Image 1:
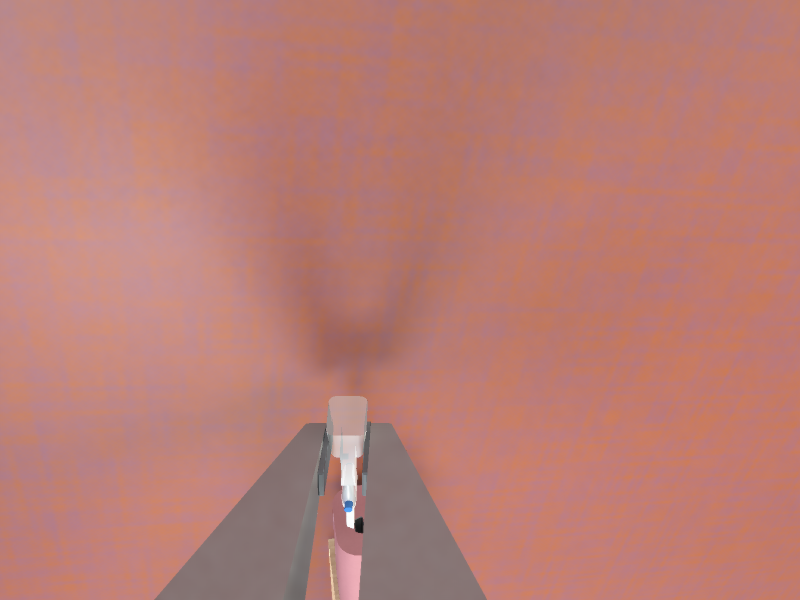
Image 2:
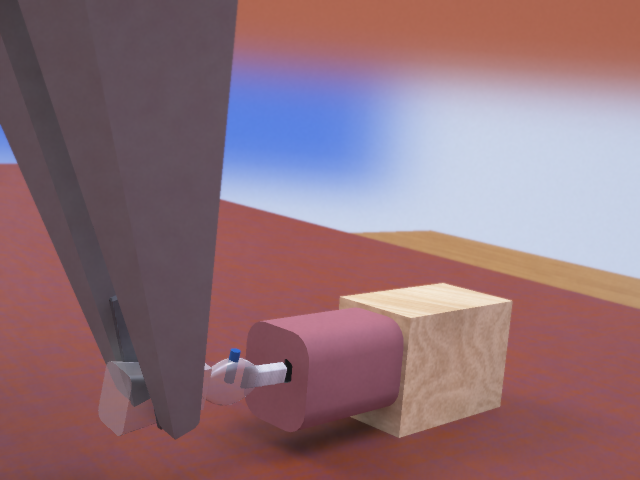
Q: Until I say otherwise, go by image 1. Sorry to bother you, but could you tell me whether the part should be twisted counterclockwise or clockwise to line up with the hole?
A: Counterclockwise
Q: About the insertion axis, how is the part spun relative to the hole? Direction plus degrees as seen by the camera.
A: CW 10°
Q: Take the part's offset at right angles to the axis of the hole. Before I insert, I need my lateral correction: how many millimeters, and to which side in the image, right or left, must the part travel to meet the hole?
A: 3 mm, right
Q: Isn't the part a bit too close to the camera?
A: Yes
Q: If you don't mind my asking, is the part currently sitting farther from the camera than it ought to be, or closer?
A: closer
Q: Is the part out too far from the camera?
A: No
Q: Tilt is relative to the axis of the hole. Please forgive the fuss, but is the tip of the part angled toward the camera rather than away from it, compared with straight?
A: No
